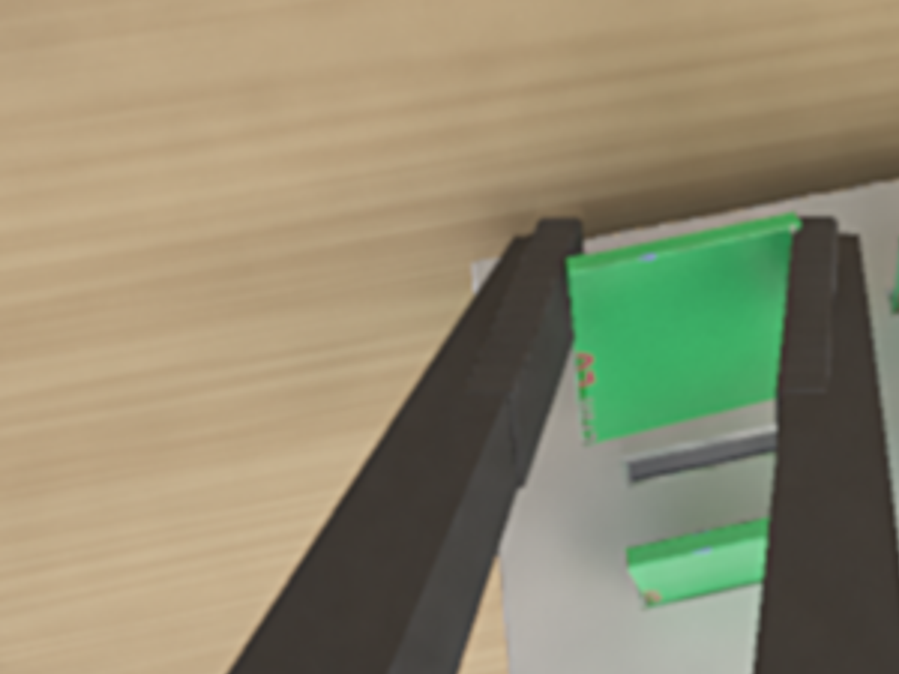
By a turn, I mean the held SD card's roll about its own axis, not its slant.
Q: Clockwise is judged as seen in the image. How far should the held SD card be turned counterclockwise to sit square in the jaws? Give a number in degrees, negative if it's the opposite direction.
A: -19
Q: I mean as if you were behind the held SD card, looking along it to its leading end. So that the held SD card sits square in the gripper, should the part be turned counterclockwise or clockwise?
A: Clockwise
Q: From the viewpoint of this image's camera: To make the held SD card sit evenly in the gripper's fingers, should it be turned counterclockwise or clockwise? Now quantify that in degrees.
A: 19 deg clockwise
